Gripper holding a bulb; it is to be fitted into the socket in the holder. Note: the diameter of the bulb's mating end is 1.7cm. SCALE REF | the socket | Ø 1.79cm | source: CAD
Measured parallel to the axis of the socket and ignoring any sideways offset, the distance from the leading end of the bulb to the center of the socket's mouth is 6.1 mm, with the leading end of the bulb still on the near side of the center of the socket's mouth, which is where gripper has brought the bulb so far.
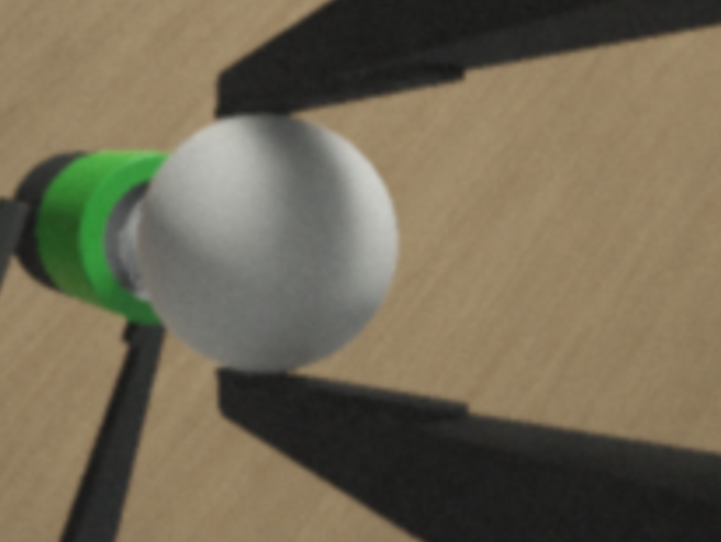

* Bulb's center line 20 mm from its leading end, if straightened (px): [253, 259]
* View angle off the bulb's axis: 15 degrees
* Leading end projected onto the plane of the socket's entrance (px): [159, 240]
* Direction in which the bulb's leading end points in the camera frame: [-0.23, 0.02, 0.97]
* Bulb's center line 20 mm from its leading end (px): [222, 244]
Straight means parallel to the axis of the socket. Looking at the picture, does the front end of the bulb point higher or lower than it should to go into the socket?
lower
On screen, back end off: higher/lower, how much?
Higher, 3°
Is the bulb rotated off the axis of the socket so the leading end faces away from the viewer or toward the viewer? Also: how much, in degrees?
13 degrees away
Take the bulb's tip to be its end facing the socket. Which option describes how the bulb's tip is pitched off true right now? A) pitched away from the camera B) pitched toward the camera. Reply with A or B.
A
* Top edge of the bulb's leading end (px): [188, 190]
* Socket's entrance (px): [160, 239]
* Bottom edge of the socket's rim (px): [148, 300]
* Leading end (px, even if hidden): [178, 244]
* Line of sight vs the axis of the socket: 27 degrees
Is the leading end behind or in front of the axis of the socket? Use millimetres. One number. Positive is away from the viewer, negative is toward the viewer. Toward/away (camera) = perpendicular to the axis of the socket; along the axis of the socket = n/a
0
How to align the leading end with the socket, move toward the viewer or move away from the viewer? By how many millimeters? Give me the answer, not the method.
0 mm
